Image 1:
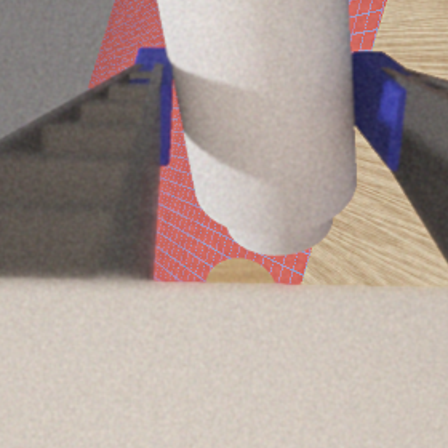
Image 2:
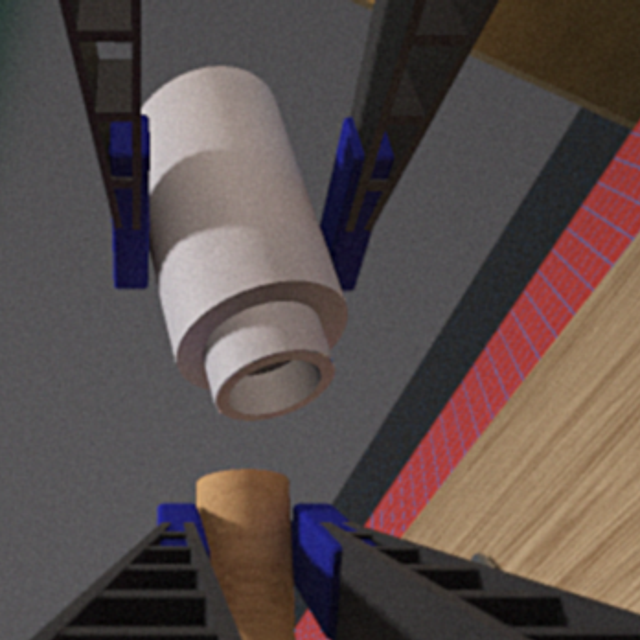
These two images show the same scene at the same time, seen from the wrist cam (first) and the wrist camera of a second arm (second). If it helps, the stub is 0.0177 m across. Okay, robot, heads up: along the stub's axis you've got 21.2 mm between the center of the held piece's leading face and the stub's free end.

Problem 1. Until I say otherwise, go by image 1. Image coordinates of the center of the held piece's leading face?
(279, 218)

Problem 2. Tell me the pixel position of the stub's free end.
(240, 287)

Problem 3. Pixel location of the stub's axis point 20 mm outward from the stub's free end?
(247, 235)

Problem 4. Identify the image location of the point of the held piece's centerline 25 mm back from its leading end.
(268, 129)

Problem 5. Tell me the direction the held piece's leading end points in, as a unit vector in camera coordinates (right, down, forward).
[0.17, 0.87, 0.46]

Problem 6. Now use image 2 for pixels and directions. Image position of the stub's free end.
(242, 483)

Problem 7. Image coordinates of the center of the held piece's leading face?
(274, 388)

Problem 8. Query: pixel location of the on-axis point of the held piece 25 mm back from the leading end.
(246, 290)

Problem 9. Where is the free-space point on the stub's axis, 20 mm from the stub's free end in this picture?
(239, 385)

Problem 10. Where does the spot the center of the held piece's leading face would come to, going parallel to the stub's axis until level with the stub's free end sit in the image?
(278, 489)

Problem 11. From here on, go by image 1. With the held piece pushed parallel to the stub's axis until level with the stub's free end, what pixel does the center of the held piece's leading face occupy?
(269, 273)

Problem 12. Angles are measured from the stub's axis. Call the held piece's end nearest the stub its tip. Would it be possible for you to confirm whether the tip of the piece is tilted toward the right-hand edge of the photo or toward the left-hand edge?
It is tilted toward the right-hand edge.

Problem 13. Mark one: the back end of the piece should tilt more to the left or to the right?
right

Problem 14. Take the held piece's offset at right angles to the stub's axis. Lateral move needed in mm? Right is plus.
-6.7 mm

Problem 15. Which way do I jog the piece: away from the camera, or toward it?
toward

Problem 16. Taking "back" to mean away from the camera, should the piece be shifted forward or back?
forward

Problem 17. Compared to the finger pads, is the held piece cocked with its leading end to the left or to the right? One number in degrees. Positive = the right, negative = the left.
11

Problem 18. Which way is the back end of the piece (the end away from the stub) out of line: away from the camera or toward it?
Away from the camera

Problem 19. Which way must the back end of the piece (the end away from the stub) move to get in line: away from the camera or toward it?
Toward it
